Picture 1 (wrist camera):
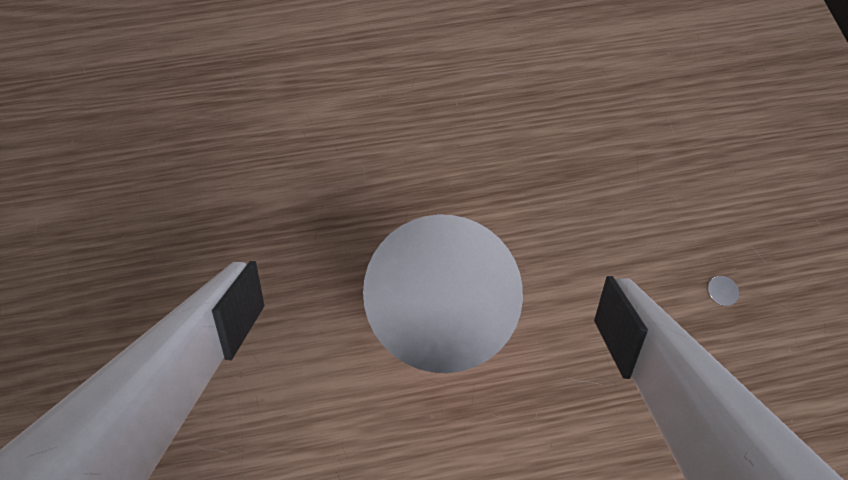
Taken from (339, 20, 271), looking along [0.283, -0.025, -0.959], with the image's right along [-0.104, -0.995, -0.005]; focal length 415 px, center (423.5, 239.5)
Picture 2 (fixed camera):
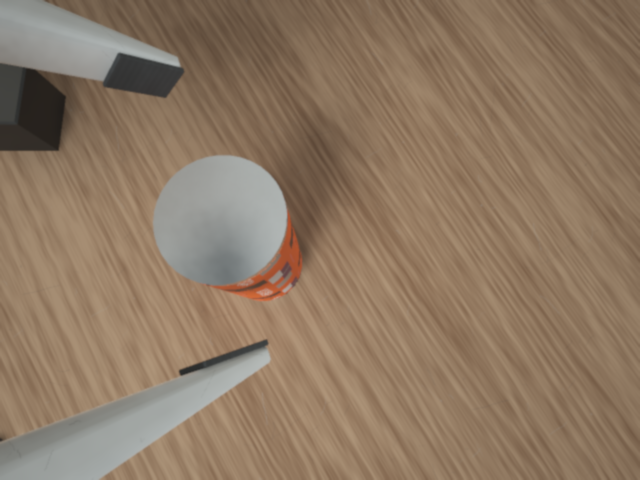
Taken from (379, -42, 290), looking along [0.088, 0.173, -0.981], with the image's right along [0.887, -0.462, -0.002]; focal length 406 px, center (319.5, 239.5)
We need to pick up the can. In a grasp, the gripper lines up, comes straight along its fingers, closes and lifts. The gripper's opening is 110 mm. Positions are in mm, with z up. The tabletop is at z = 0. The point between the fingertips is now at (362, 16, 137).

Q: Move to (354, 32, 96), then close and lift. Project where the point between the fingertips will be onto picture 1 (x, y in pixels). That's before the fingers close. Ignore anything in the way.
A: (393, 329)

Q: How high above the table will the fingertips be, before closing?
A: 96 mm

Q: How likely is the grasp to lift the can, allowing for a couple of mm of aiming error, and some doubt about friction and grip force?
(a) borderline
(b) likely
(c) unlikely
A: b

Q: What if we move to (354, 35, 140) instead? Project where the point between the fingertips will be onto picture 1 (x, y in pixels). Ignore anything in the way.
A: (371, 319)

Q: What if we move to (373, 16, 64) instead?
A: (425, 292)

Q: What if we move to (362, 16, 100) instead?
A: (428, 306)

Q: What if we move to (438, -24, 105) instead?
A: (499, 126)
